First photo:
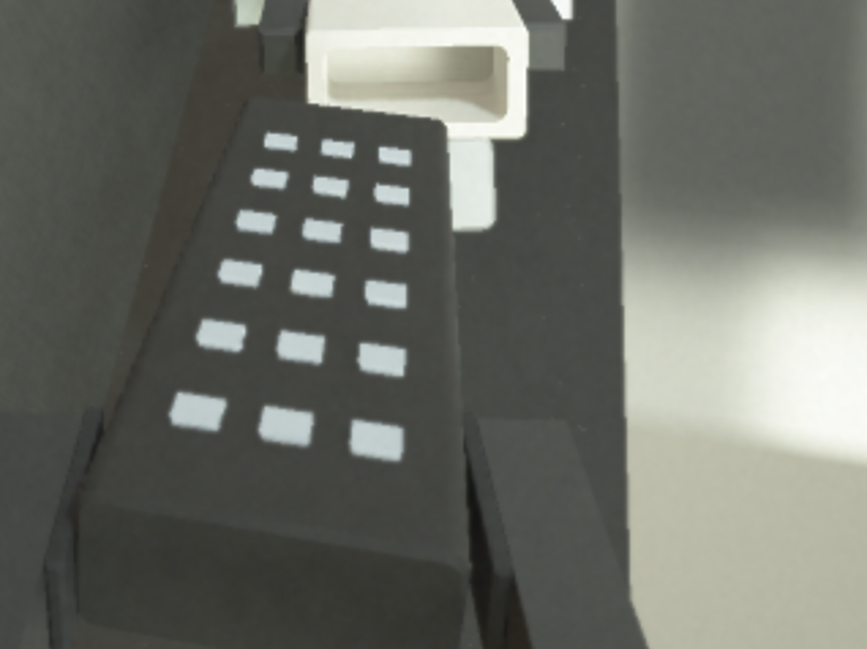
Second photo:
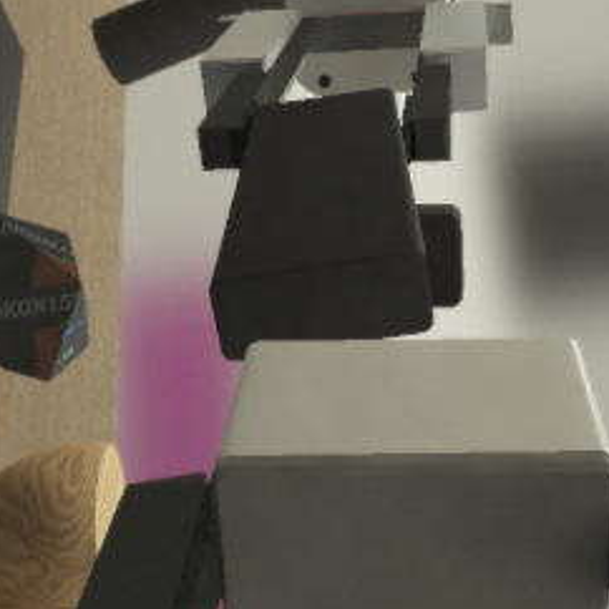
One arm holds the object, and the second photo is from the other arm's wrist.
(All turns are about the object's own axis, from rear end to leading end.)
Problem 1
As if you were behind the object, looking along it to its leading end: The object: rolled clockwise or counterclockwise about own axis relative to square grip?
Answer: clockwise
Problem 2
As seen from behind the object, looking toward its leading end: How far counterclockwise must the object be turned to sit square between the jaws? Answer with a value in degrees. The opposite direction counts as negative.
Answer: 3
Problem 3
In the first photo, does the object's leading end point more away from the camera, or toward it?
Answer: away
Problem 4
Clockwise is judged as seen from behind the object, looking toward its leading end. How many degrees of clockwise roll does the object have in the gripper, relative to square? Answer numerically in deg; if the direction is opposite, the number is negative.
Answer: 3
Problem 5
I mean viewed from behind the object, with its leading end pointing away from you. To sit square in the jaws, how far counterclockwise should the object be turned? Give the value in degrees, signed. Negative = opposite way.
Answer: 3
